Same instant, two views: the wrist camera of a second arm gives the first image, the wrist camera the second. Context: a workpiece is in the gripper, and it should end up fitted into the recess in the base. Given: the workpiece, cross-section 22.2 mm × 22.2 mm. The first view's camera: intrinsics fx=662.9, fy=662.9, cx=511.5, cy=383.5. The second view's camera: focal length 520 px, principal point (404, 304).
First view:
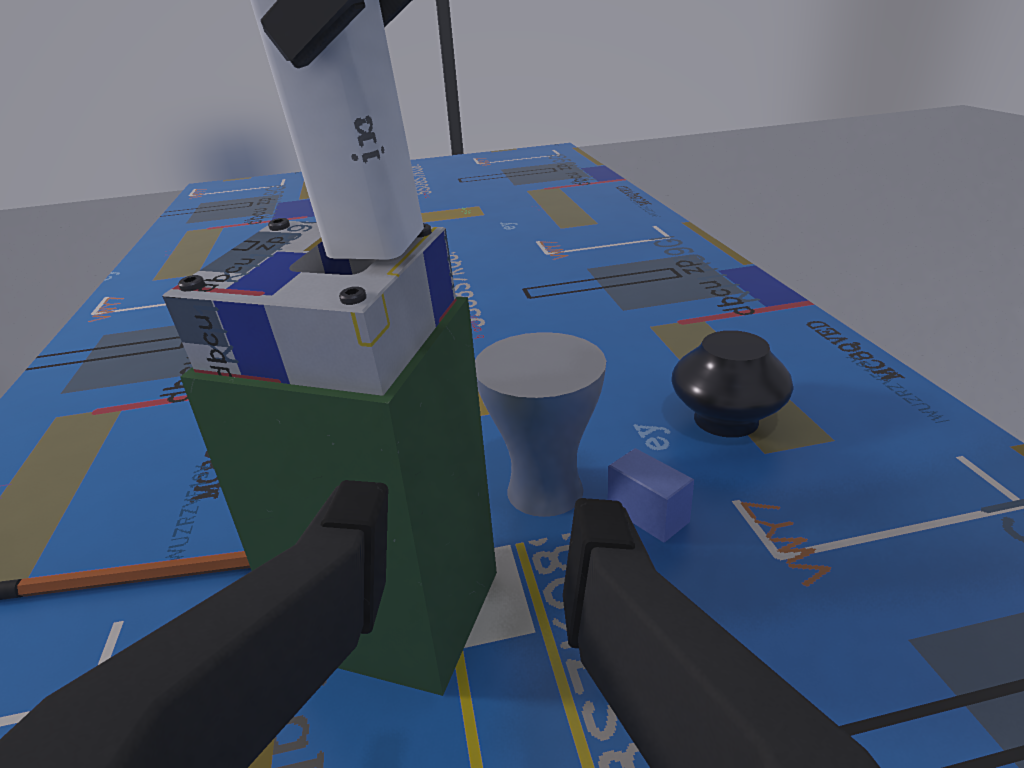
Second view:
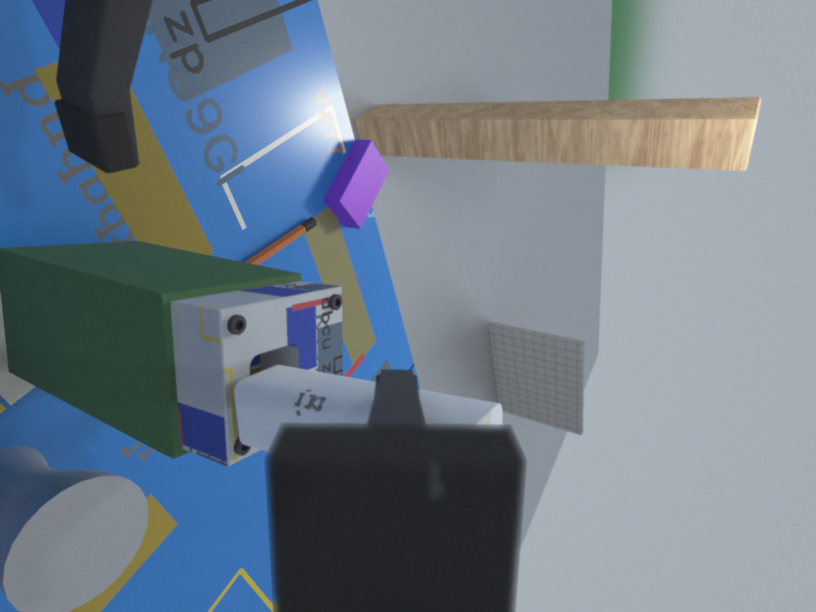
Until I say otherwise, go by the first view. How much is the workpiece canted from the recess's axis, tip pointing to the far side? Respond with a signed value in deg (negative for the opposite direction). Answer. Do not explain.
2
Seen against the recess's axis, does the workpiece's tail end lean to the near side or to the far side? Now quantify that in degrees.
2° to the near side
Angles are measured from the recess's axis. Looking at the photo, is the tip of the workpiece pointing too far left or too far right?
It's pointing too far right.
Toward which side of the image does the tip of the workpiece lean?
Right
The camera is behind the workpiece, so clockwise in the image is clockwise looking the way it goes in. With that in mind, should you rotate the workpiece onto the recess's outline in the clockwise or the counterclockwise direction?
Rotate it in the clockwise direction.
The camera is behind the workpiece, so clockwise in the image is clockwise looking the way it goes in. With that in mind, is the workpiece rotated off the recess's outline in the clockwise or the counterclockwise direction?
It's rotated off in the counterclockwise direction.
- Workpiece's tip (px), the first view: (376, 240)
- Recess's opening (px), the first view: (342, 255)
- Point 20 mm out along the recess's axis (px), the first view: (324, 183)
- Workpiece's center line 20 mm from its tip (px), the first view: (358, 169)
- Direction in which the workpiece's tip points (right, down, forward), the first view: [0.11, 0.80, 0.60]
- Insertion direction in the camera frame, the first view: [0.08, 0.82, 0.57]
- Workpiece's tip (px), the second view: (262, 403)
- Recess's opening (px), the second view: (276, 381)
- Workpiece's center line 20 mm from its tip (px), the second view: (308, 414)
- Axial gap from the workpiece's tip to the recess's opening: 2.7 mm
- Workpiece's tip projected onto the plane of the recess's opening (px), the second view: (257, 402)
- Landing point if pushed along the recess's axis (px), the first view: (378, 249)
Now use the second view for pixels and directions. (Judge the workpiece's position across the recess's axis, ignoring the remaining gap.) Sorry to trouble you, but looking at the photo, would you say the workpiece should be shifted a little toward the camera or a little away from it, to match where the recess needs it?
away
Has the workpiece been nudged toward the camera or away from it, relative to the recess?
Toward it
